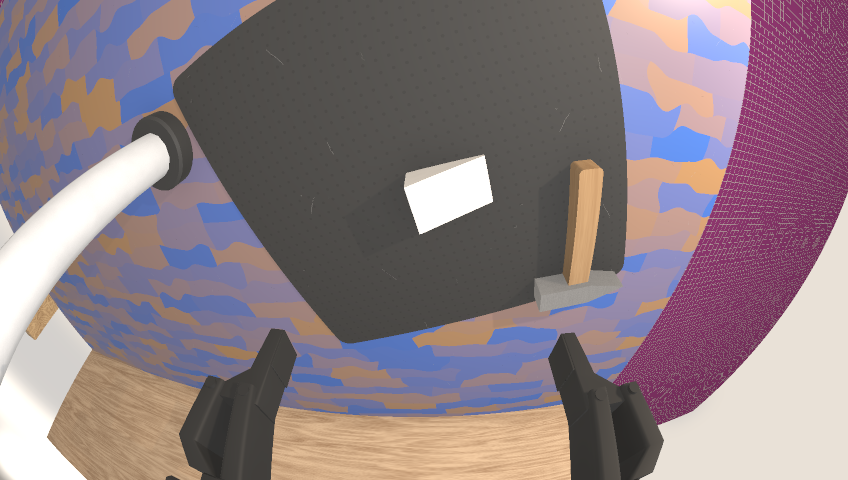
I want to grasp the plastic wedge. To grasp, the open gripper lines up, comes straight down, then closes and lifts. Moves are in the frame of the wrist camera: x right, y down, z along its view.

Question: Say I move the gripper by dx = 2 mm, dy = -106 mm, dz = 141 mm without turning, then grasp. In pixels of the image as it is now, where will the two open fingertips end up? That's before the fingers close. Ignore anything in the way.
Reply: (362, 166) and (489, 168)

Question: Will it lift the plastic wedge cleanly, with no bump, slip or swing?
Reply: No.
